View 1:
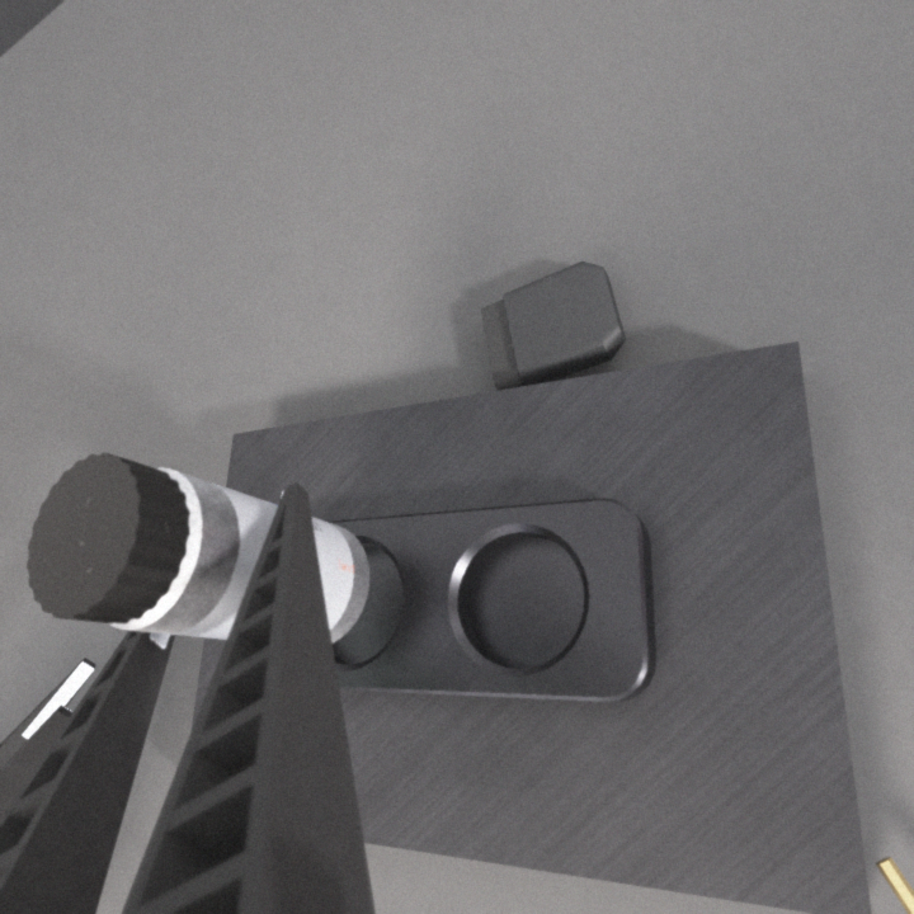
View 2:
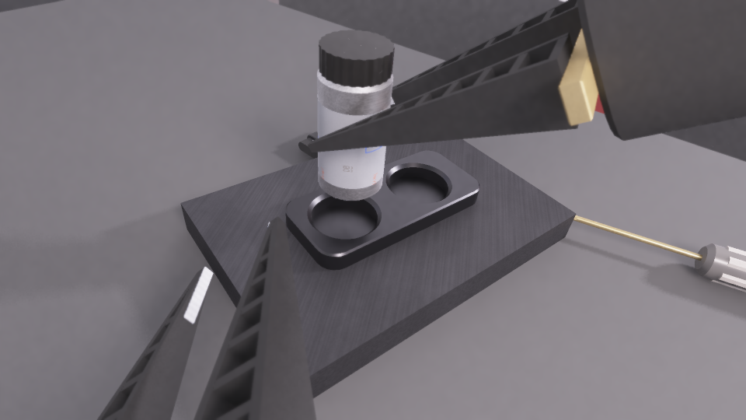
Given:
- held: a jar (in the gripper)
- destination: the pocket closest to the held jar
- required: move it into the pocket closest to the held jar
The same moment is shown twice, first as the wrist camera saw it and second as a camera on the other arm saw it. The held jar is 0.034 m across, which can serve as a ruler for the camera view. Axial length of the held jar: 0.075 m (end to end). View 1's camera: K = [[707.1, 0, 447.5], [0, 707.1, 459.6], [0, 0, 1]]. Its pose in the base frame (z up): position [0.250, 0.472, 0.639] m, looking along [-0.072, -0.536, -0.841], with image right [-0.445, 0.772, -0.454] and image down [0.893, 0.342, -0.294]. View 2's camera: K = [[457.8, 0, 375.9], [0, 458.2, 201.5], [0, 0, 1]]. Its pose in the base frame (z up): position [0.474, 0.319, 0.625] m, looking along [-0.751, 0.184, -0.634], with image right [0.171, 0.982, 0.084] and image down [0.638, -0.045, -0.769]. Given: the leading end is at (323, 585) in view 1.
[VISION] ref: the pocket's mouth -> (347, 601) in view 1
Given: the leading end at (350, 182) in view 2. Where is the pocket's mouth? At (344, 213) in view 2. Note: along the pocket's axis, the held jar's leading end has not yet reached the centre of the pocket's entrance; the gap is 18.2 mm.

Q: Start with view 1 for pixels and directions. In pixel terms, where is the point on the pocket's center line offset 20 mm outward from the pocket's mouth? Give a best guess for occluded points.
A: (306, 592)

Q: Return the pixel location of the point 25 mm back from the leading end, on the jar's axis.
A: (261, 572)

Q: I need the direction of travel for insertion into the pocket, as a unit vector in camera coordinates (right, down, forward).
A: [0.45, 0.29, 0.84]

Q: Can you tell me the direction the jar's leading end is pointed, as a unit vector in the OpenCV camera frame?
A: [0.47, 0.28, 0.84]

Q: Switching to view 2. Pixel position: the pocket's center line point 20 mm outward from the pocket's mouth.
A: (346, 184)

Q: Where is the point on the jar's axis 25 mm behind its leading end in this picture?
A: (352, 142)

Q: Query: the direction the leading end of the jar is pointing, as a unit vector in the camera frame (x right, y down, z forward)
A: [-0.07, 0.76, 0.65]

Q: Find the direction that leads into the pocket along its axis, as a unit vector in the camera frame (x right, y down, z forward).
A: [-0.08, 0.77, 0.63]

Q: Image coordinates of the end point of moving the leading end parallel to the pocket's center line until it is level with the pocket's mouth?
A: (348, 208)

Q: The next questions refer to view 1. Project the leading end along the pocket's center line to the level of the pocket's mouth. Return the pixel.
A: (359, 594)

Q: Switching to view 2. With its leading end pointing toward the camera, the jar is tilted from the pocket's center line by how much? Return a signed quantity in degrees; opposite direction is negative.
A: -1

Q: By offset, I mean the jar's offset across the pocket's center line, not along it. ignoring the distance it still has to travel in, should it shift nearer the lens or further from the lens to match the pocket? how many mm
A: nearer the lens, 4 mm

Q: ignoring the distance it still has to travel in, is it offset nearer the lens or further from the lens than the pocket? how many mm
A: further from the lens, 4 mm

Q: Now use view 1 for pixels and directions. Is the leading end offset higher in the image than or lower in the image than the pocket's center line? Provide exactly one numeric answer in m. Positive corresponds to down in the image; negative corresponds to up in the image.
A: -0.003
